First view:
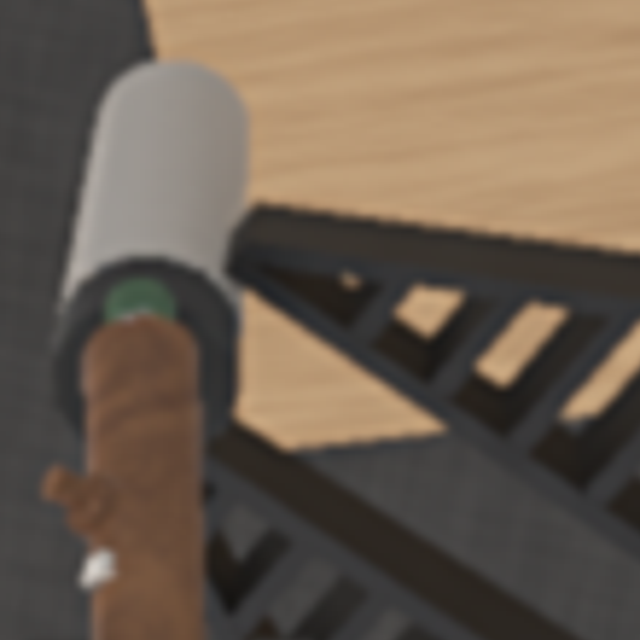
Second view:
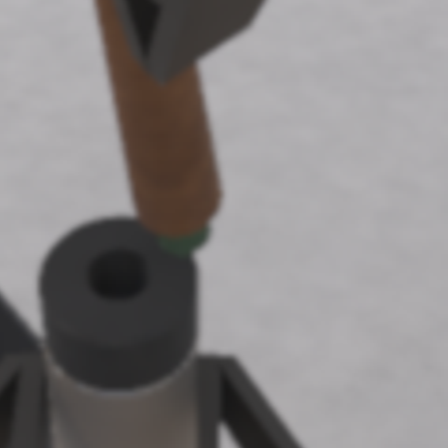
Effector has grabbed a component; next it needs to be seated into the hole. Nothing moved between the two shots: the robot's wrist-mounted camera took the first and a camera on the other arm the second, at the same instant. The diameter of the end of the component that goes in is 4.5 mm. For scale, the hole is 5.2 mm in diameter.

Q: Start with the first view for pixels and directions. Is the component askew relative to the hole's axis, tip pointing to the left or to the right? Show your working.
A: Tip at (139, 305)
20 mm back along its center line: (146, 528)
If it were straight, that would be at (117, 481)
The difference has a component of 35.0 px to the right
At about 17.51 px/mm, that's 35.0 / 17.51 = 2.0 mm
Its tail end leans asin(2.0 / 20) = 6° that way, so its tip points to the left
Final answer: Left
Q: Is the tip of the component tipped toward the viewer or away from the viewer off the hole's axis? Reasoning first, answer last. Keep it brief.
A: If it were straight, the component would be seen about 30° from end-on
It's seen about 40° from end-on
Its tail end leans 40 - 30 = 10° away from the viewer, so its tip points toward the viewer
Final answer: Toward
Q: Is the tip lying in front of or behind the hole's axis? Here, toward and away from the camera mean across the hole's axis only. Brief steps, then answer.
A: The first view: tip at (139, 305), hole at (144, 385)
The second view: tip at (184, 231), hole at (118, 274)
Let g be the gap along the axis, d the offset away from the first view's camera, and s the offset to the right in the first view
s ≈ -1.0 mm
In the first view it looks -5.1 mm out along the axis: 0.53 g + 0.85 d + 0.01 s = -5.1
In the second view it looks 3.0 mm out along the axis: 0.63 g - 0.3 d - 0.72 s = 3.0
Solving: g = 0.6 mm, d = -6.4 mm
Final answer: In front
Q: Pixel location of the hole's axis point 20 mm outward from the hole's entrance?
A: (123, 569)
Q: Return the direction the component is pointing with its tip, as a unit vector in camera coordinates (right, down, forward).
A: [-0.08, -0.53, 0.85]
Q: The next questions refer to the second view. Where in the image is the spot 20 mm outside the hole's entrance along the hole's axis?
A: (108, 90)
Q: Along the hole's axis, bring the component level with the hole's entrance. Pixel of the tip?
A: (184, 236)
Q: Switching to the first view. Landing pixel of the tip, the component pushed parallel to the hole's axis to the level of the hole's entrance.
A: (140, 301)
